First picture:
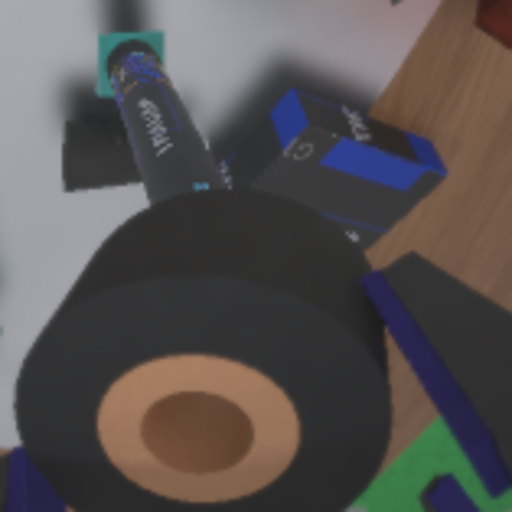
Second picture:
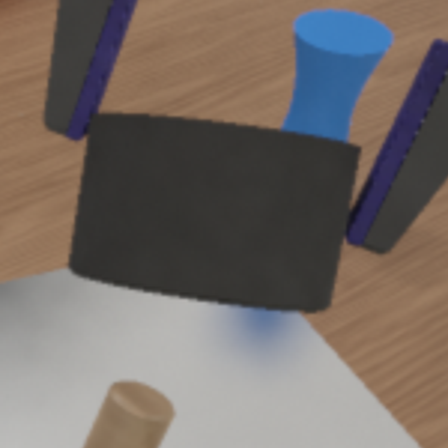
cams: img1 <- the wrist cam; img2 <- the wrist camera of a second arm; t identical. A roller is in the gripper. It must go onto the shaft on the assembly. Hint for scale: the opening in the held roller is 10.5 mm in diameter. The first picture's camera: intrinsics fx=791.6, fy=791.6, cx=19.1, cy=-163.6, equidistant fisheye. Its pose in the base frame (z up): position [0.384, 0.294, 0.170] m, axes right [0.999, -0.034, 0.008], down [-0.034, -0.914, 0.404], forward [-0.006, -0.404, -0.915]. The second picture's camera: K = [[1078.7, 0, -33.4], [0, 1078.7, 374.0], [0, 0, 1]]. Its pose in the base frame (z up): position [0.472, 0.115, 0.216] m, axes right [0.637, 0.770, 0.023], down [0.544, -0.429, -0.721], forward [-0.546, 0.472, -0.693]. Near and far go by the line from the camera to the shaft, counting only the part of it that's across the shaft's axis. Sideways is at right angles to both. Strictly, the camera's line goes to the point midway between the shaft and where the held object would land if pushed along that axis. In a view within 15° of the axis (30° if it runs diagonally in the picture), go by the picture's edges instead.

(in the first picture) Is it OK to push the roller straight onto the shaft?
No. Swing the roller's back end 17 degrees right and 13 degrees away from the camera, pivoting on its leading end. Move the roller 1.6 mm right and 13.8 mm away from the camera. Then push it straight on.
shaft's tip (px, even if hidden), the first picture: (248, 339)
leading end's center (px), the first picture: (227, 322)
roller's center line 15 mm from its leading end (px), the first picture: (207, 397)
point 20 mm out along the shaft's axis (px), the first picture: (289, 436)
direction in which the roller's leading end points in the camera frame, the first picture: [0.36, 0.05, 0.93]
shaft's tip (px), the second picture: (144, 397)
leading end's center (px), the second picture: (195, 290)
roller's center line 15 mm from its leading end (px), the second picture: (214, 179)
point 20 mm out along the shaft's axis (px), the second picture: (207, 262)
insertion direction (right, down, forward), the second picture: [-0.31, 0.83, 0.47]
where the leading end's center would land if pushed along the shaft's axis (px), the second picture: (162, 359)
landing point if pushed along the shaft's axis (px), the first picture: (207, 272)
